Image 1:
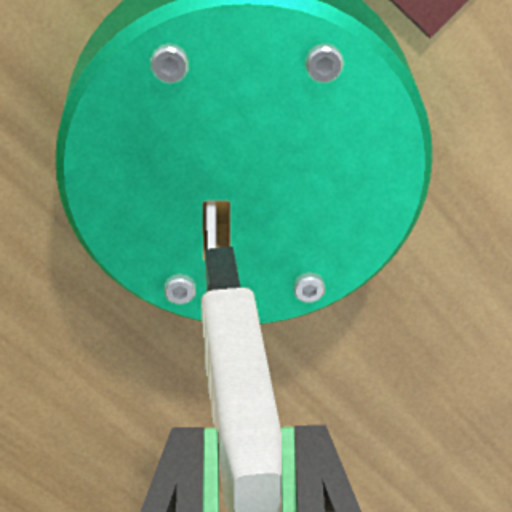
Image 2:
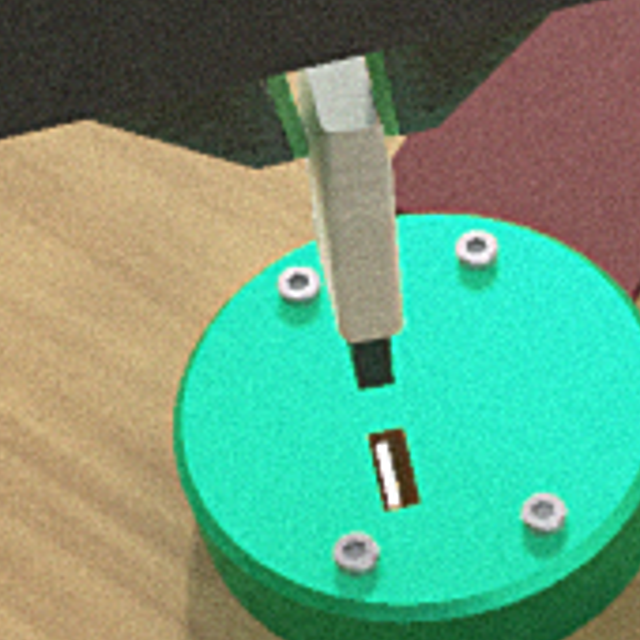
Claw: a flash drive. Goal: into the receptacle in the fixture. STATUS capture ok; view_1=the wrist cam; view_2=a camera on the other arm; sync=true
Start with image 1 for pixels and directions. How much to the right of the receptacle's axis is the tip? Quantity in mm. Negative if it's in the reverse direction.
+0.4

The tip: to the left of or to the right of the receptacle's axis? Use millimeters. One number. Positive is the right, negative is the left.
+0.4

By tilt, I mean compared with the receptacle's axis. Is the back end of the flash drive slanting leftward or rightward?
It slants rightward.

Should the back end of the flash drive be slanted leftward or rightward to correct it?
It should be slanted leftward.

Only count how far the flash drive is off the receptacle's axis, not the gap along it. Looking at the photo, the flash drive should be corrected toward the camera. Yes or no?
No

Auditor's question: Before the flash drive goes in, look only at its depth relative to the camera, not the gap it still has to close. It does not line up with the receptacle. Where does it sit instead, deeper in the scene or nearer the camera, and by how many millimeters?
Nearer the camera, 4.0 mm

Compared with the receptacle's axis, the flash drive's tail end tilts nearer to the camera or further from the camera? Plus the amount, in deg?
further, 3°

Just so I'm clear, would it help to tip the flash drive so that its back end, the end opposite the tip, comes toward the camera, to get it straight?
Yes
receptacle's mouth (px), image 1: [216, 231]
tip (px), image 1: [219, 276]
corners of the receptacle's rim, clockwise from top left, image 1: [201, 201], [230, 200], [230, 260], [203, 260]
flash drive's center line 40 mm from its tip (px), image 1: [252, 473]
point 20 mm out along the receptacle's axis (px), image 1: [218, 300]
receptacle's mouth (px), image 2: [393, 468]
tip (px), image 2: [366, 348]
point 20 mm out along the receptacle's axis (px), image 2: [368, 370]
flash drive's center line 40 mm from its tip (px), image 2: [343, 117]
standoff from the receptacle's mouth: 19.1 mm
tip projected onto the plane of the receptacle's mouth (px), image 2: [390, 443]
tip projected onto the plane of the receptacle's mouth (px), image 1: [218, 212]

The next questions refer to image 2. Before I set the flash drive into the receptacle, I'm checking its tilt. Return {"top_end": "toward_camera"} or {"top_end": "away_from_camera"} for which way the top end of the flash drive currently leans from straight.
{"top_end": "toward_camera"}

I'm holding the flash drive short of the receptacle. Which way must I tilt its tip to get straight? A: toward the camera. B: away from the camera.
A

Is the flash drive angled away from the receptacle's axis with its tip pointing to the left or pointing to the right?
left

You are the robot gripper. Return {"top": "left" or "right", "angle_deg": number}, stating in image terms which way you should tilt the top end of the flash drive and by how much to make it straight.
{"top": "left", "angle_deg": 5}
